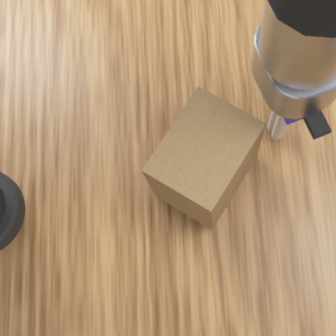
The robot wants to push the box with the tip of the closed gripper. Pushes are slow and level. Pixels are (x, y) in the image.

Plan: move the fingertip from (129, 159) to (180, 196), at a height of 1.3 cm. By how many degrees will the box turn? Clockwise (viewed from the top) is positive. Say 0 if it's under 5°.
-36
